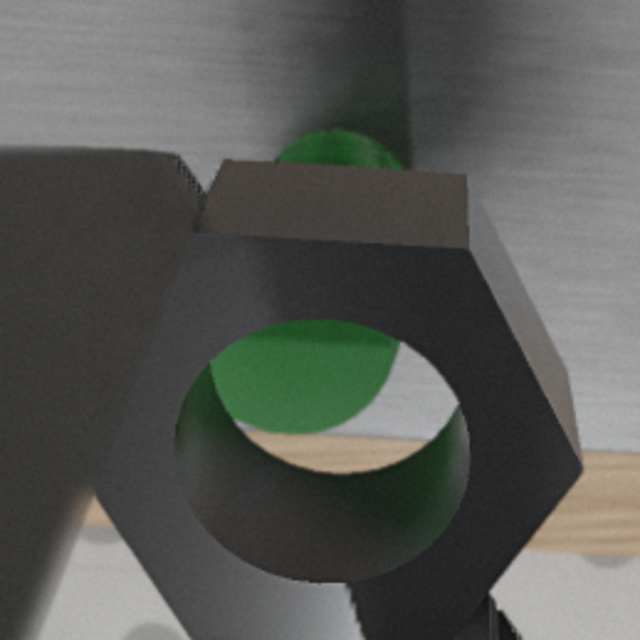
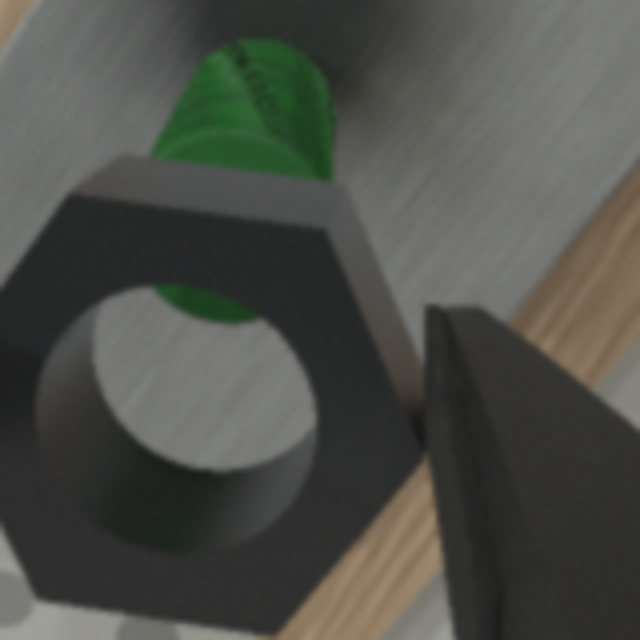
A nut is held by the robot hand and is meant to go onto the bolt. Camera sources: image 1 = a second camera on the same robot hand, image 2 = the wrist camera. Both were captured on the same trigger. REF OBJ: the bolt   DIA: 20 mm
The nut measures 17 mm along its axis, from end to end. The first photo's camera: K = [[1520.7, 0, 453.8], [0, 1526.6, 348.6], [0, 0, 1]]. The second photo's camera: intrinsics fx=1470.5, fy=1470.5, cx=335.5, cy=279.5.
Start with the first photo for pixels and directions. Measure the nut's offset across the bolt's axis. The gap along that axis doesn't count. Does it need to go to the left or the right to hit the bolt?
left
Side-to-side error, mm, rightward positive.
4.3 mm
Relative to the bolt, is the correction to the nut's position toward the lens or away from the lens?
Away from the lens
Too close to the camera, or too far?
Too close.
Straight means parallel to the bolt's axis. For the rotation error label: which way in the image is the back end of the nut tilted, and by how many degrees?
Right, 2°
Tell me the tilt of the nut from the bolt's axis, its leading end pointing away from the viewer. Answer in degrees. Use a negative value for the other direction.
-6
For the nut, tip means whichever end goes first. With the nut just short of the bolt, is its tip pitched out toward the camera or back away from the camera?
Out toward the camera
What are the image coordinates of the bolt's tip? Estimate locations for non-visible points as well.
(291, 338)
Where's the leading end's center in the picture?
(338, 357)
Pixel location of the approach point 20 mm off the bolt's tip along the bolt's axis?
(265, 414)
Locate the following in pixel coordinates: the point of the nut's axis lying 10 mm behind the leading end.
(329, 412)
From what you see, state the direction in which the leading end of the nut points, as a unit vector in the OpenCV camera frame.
[0.00, -0.40, 0.92]
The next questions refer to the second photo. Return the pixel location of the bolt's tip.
(229, 230)
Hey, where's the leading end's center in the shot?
(214, 354)
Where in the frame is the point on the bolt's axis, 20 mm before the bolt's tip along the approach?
(211, 297)
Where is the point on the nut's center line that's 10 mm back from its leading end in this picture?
(192, 392)
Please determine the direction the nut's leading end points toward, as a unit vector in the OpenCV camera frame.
[0.09, -0.25, 0.96]
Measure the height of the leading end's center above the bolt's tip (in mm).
15.8
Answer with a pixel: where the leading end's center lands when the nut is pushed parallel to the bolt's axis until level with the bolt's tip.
(227, 295)
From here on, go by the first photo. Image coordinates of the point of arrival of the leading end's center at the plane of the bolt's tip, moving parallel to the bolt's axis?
(351, 303)
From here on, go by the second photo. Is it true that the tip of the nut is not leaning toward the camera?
Yes
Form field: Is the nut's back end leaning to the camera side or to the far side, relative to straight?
The back end leans 2° to the camera side.
